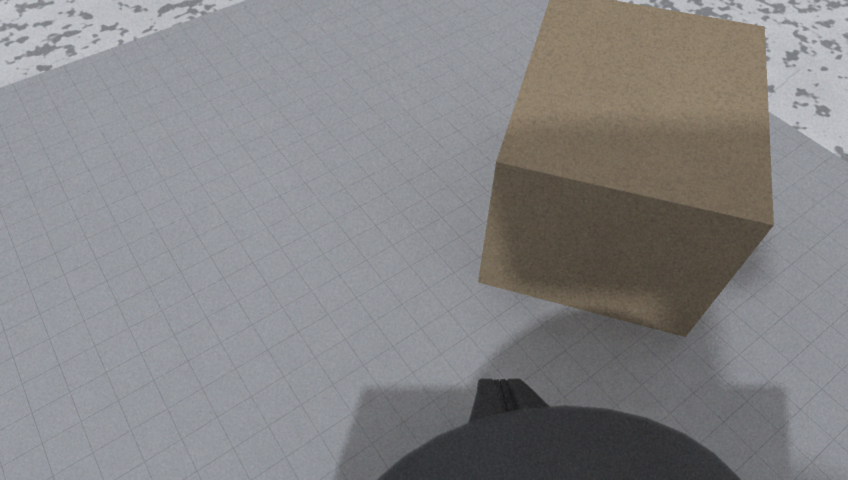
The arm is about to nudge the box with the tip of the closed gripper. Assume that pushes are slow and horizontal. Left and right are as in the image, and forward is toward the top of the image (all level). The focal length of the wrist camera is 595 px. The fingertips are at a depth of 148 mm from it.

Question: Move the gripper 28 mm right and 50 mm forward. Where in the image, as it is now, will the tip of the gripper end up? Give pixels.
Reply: (581, 232)

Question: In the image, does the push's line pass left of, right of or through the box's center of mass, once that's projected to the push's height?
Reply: Through it

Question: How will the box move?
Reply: It slides along with almost no turn.

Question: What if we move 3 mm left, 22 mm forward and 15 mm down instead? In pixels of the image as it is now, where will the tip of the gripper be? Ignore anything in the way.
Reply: (479, 340)
